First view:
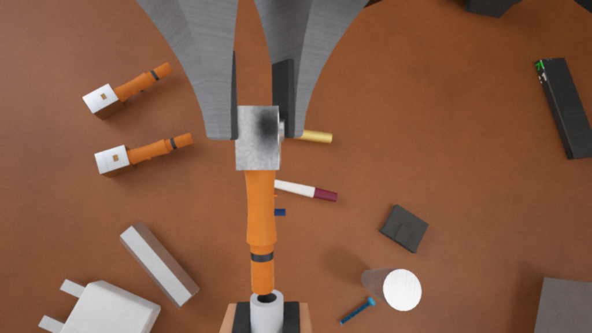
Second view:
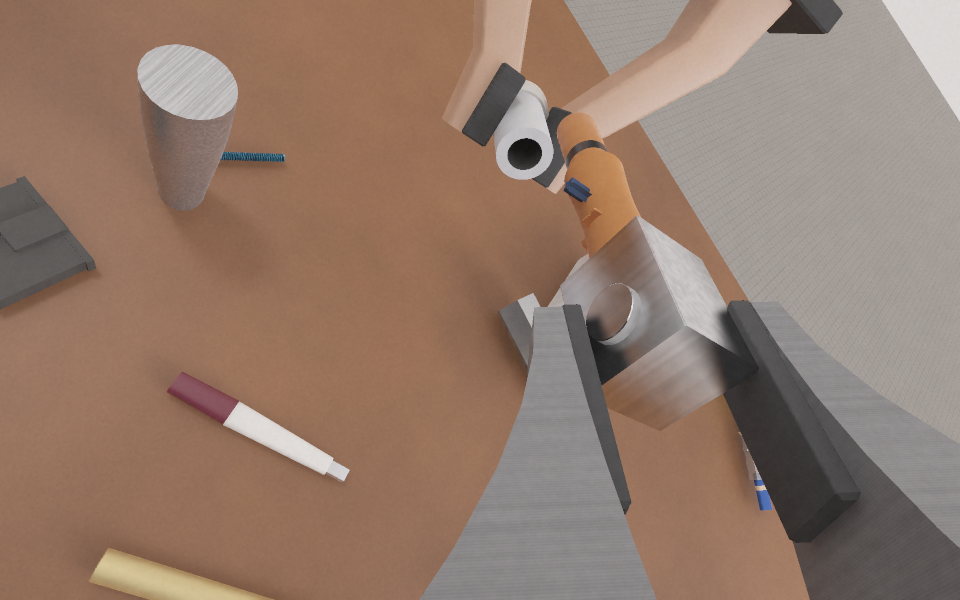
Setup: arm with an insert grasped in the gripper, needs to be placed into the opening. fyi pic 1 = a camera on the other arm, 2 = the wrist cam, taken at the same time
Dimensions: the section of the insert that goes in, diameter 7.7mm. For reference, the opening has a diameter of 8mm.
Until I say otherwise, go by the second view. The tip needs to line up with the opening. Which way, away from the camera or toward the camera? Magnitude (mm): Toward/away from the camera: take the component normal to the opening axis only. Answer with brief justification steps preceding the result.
The second view: tip at x=575, y=130, opening at x=524, y=154
The first view: tip at x=262, y=289, opening at x=266, y=297
Let g be the gap along the axis, d the offset away from the second view's camera, and s the offset to the right in the second view
s ≈ 11.6 mm
In the second view it looks -2.3 mm out along the axis: 0.49 g + 0.87 d - 0.08 s = -2.3
In the first view it looks 2.8 mm out along the axis: 0.86 g + 0.33 d - 0.39 s = 2.8
Solving: g = 11.6 mm, d = -8.1 mm
Final answer: 8.1 mm away
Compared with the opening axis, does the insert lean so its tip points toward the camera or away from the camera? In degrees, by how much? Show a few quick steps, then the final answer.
Tip at x=575, y=130
50 mm back along its center line: x=643, y=309
If it were straight, that would be at x=640, y=309
The difference has a component of 0.9 px away from the camera
At about 5.2 px/mm, that's 0.9 / 5.2 = 0.2 mm
Its tail end leans asin(0.2 / 50) = 0° that way
Final answer: 0 deg
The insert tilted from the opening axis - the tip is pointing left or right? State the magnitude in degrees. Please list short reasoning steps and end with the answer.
Tip at x=575, y=130
50 mm back along its center line: x=643, y=309
If it were straight, that would be at x=640, y=309
The difference has a component of 3.3 px right
At about 8.04 px/mm, that's 3.3 / 8.04 = 0.4 mm
Its tail end leans asin(0.4 / 50) = 0° that way
Final answer: 0 deg
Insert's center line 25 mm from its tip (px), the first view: x=261, y=219
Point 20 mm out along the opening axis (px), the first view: x=266, y=249
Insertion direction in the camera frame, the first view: [0.00, 0.99, 0.14]
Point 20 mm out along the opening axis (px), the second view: x=534, y=203
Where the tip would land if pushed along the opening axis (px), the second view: x=567, y=105
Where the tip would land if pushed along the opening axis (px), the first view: x=263, y=319
